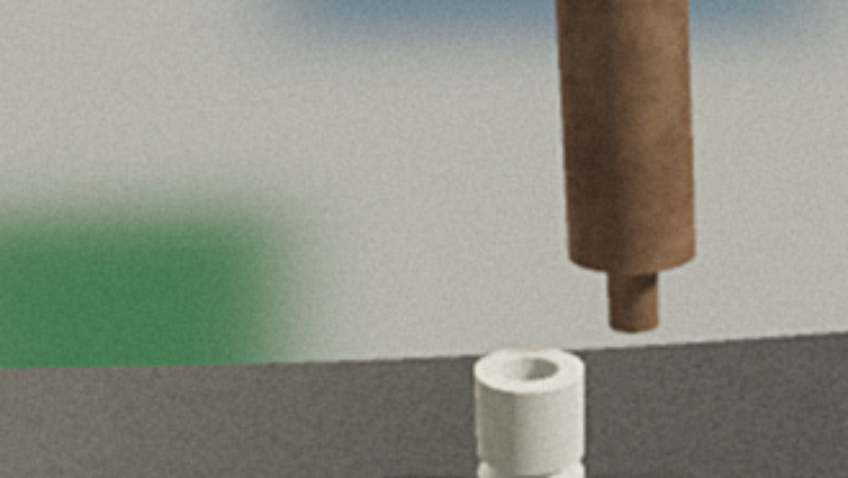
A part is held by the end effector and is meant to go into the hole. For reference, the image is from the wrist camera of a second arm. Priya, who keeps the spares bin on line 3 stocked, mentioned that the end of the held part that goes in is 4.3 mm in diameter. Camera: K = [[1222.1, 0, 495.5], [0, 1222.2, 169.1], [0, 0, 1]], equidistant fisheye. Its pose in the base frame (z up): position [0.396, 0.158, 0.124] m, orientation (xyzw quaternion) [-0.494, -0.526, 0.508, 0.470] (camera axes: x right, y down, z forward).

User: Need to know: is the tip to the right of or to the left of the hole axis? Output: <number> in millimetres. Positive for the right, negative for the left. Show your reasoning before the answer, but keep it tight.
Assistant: Tip at x=633, y=325, hole at x=529, y=368
Gap along the axis ≈ 1.0 mm
Pushed straight in, it lands at x=633, y=337
Its miss has a component of 104.3 px to the right
Scale that way ≈ 12.4 px/mm
Offset = 104.3 / 12.4 = 8.4 mm
Answer: +8.4
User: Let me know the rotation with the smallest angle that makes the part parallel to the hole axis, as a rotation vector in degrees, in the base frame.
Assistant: [-2, 4, 1]
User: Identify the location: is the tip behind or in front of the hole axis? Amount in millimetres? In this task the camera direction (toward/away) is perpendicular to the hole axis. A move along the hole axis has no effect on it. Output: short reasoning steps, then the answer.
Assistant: Tip at x=633, y=325, hole at x=529, y=368
Gap along the axis ≈ 1.0 mm
Pushed straight in, it lands at x=633, y=337
Its miss has a component of 31.2 px away from the viewer
Scale that way ≈ 4.96 px/mm
Offset = 31.2 / 4.96 = 6.3 mm
Answer: 6.3 mm behind
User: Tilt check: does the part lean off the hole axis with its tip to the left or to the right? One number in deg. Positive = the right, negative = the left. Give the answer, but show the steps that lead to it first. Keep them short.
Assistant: Tip at x=633, y=325
20 mm back along its center line: x=625, y=85
If it were straight, that would be at x=636, y=87
The difference has a component of 10.4 px to the left
At about 12.67 px/mm, that's 10.4 / 12.67 = 0.8 mm
Its back end leans asin(0.8 / 20) = 2° that way, so its tip points to the right
Answer: +2
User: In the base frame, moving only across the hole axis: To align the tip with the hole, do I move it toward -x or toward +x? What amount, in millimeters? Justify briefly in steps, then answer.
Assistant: Move to the right ≈ -8.4 mm, along [0.00, 1.00, 0.00]
Move away from the viewer ≈ -6.3 mm, along [-0.98, 0.00, 0.22]
x: -8.4 × 0.0 + -6.3 × -0.98 = 6.2 mm
Answer: 6.2 mm +x
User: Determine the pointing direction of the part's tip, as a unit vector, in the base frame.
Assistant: [-0.15, 0.04, -0.99]
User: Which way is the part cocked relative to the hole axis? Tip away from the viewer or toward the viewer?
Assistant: Toward
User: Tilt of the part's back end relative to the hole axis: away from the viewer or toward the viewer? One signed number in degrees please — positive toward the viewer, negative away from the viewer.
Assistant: -4
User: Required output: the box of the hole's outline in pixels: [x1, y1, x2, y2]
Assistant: [499, 356, 559, 381]
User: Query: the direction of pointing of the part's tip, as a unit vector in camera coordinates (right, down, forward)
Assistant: [0.06, 0.98, 0.18]
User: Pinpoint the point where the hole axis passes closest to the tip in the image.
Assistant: x=529, y=356
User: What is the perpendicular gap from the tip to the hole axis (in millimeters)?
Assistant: 10.5
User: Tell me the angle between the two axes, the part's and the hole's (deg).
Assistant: 5
